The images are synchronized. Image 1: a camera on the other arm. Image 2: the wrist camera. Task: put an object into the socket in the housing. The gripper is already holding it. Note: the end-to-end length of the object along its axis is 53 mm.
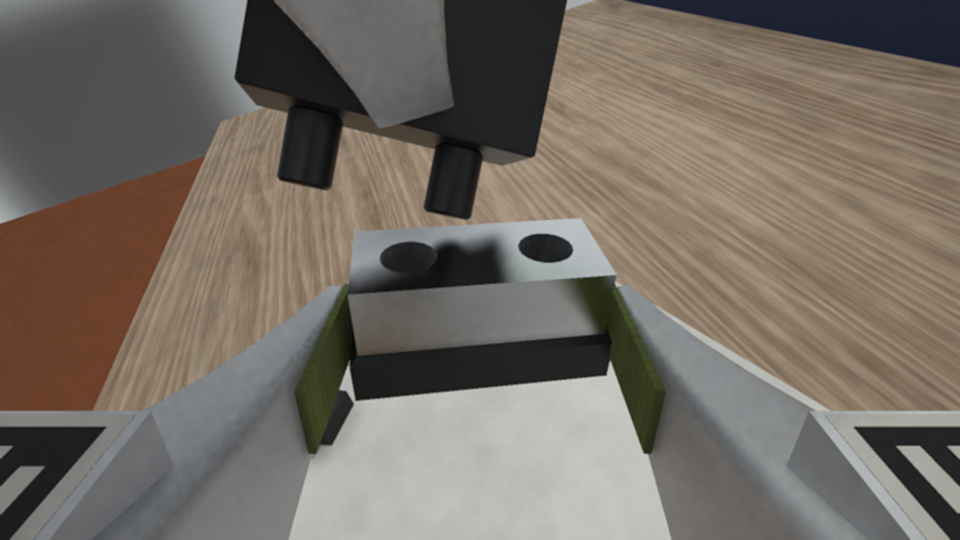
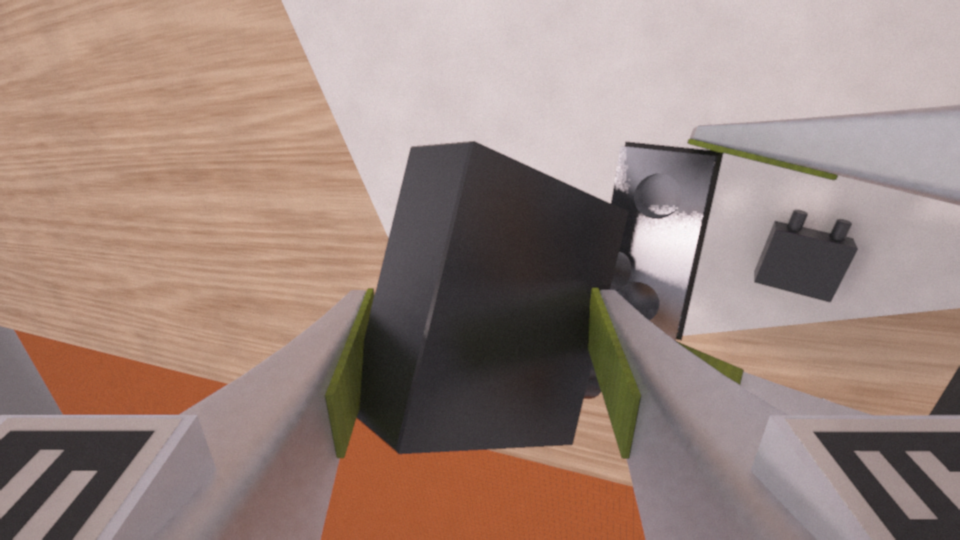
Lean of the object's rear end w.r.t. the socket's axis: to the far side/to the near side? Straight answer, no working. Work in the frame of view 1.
Far side
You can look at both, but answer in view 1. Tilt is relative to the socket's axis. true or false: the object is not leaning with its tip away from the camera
true
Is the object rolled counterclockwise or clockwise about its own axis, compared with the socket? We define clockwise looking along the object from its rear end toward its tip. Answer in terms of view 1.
Counterclockwise
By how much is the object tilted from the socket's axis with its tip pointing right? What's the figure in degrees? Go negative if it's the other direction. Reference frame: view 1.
-13.7
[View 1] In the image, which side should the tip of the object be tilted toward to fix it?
Right
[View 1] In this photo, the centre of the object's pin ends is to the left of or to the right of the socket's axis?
Left
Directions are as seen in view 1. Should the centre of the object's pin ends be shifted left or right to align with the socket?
Right
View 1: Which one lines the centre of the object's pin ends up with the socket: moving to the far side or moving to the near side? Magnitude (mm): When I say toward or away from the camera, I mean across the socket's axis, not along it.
Near side, 4.8 mm
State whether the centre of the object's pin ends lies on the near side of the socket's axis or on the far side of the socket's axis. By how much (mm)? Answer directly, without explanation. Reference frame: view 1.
Far side, 4.8 mm
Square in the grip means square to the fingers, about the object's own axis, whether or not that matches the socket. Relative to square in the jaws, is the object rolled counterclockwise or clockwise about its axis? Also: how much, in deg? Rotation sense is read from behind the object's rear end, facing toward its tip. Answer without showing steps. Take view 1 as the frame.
Clockwise, 20.6 degrees
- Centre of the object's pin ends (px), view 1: (378, 201)
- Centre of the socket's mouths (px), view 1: (478, 251)
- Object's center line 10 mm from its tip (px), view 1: (388, 143)
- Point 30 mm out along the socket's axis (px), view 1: (481, 76)
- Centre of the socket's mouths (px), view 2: (646, 251)
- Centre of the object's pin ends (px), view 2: (602, 325)
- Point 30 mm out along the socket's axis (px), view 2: (625, 277)
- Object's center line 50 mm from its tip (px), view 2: (417, 289)
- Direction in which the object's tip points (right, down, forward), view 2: [0.75, 0.19, 0.63]
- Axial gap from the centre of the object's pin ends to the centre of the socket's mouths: 8.2 mm
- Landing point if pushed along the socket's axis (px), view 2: (609, 315)
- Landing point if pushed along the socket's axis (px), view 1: (382, 241)
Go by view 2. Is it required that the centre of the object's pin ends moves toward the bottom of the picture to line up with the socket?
No
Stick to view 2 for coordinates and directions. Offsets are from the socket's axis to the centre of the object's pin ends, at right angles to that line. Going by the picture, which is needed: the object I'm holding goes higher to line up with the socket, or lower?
higher
